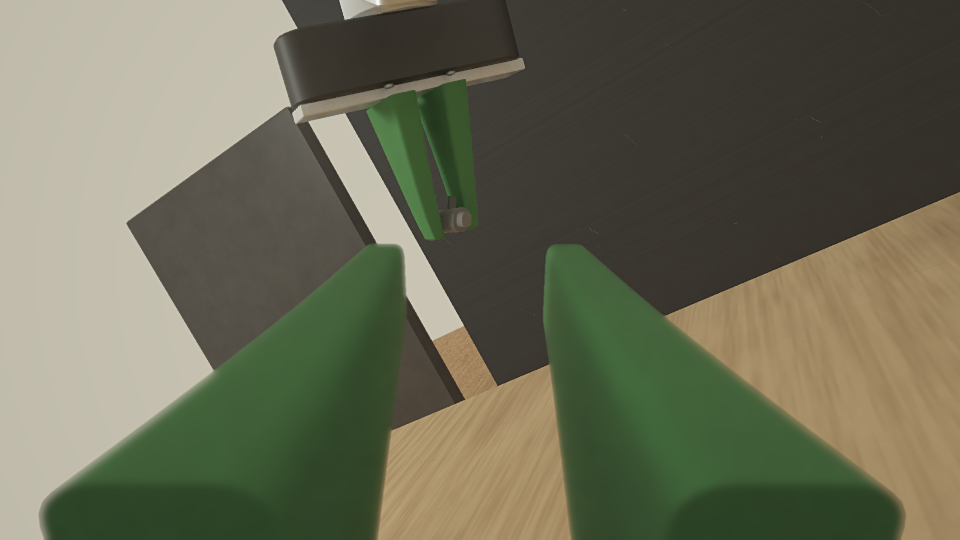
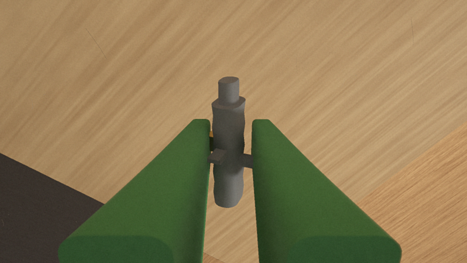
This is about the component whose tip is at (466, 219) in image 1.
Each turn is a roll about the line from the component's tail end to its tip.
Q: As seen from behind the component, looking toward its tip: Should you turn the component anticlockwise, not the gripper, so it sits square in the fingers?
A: no
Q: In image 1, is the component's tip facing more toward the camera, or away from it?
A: toward
